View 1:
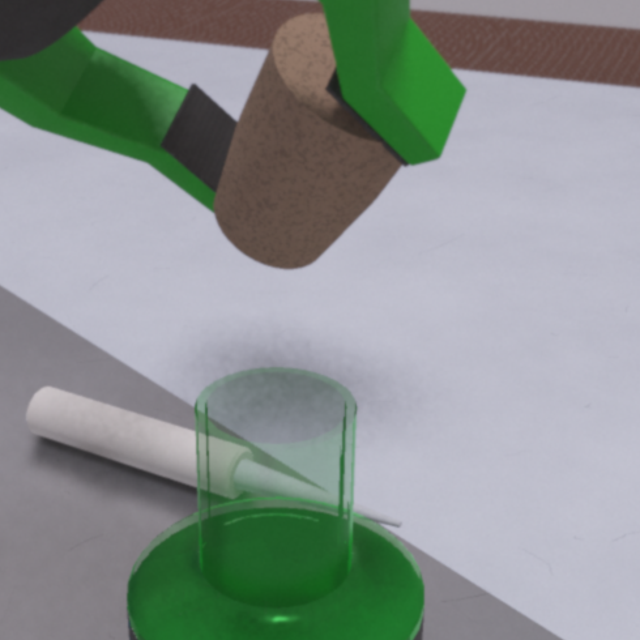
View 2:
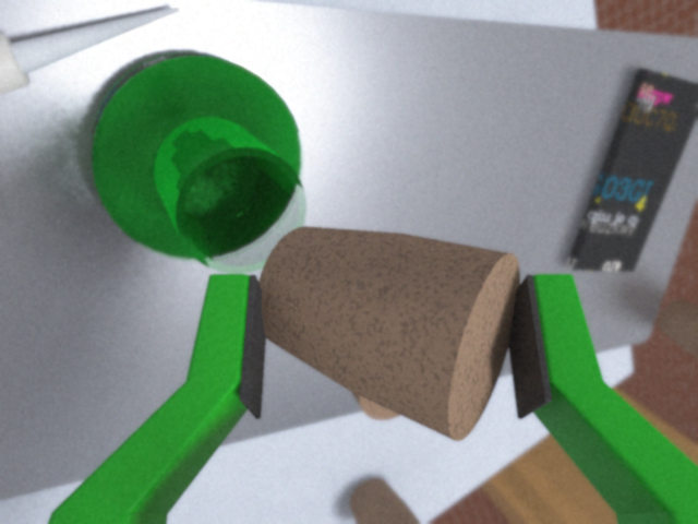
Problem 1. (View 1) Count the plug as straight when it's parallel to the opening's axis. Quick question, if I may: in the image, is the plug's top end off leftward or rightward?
It is off 23° rightward.

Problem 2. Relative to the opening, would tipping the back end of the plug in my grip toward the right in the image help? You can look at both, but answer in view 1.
No

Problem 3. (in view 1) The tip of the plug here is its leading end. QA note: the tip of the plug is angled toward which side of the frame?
Left

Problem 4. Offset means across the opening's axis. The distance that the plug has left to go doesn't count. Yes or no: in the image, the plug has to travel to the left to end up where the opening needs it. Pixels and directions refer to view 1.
No

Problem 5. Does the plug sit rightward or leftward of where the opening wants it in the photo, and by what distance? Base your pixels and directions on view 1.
Leftward, 1 mm

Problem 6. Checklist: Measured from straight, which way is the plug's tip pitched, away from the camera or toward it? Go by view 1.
The tip is pitched 24° away from the camera.
